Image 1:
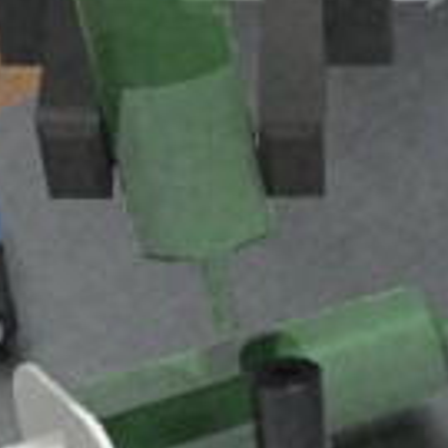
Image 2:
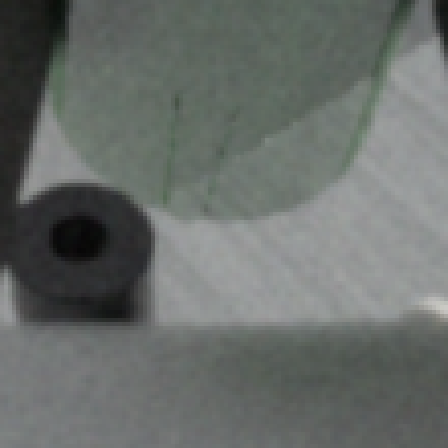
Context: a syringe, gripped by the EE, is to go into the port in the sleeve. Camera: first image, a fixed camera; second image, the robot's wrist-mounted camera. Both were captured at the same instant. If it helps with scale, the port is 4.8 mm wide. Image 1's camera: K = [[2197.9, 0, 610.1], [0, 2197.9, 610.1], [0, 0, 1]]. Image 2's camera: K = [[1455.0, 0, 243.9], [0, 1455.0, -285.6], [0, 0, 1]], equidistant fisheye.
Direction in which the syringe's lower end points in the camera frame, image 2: [-0.14, 0.76, 0.64]

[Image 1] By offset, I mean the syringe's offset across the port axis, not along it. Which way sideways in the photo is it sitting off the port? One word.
left

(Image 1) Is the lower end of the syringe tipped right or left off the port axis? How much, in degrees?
6° right

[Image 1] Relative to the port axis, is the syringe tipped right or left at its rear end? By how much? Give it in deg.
6° left
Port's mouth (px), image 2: [78, 238]
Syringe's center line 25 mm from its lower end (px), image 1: [192, 179]
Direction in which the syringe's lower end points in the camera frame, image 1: [0.13, 0.87, 0.48]
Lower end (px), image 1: [228, 331]
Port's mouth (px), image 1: [285, 371]
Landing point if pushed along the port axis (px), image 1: [233, 370]
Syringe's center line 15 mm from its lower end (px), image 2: [210, 87]
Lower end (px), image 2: [185, 202]
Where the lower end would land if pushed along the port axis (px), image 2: [185, 254]

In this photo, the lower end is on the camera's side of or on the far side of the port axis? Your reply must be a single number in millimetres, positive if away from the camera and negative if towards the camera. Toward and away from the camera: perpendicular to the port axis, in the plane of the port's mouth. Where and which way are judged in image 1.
2.1

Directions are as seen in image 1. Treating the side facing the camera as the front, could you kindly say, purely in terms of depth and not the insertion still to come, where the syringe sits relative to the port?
Behind it
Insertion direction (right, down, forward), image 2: [-0.03, 0.82, 0.57]

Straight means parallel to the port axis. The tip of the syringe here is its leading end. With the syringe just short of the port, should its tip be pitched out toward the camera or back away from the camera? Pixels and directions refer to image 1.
Back away from the camera

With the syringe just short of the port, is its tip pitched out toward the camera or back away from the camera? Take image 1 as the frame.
Out toward the camera

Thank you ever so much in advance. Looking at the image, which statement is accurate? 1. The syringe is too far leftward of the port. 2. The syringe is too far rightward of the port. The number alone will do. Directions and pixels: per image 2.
2

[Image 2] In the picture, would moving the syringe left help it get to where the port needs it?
Yes
